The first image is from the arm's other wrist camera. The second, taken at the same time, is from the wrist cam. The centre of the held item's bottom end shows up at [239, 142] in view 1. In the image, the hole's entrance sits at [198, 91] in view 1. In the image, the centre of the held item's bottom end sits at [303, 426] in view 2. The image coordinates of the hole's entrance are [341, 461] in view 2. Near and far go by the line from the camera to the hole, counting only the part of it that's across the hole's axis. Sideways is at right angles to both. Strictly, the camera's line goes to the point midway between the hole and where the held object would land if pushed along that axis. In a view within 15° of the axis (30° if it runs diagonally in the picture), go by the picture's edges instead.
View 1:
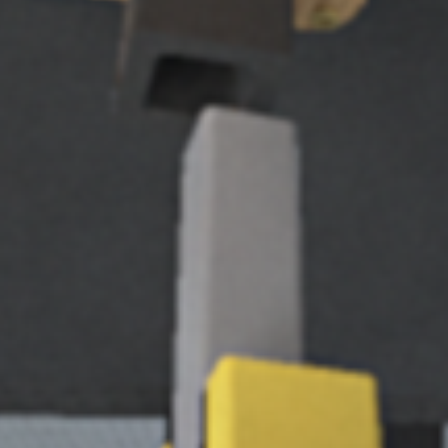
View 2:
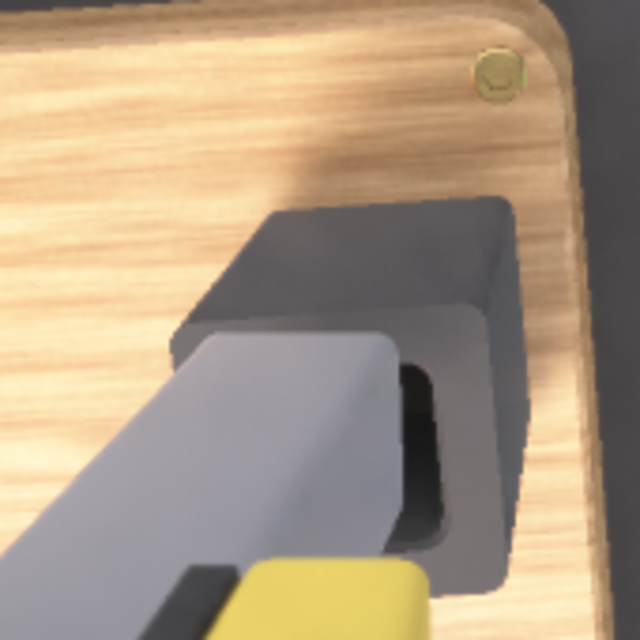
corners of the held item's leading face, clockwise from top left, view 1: [205, 104], [300, 122], [270, 177], [181, 161]
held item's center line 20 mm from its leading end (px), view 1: [238, 260]
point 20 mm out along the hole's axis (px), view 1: [189, 205]
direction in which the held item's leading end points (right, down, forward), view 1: [0.01, -0.92, 0.39]
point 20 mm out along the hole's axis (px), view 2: [287, 595]
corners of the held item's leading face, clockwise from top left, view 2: [199, 331], [398, 331], [405, 519], [209, 519]
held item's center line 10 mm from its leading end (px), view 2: [262, 487]
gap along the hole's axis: 8.5 mm
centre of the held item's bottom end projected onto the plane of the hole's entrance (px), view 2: [325, 380]
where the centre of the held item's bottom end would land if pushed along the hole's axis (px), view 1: [241, 95]
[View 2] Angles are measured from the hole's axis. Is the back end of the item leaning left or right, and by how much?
Left, 4°
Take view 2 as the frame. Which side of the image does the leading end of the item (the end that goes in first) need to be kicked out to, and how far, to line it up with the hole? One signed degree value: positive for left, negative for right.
4°
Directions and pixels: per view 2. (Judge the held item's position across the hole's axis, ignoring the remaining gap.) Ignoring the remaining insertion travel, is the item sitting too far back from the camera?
No.
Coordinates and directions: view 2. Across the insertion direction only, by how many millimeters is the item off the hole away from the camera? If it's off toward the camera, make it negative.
-5.4 mm
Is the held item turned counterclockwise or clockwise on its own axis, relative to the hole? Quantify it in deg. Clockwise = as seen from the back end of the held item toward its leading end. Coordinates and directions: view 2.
3° clockwise
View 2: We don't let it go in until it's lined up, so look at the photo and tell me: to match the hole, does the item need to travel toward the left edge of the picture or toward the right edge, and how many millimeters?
Toward the right edge, 3.5 mm
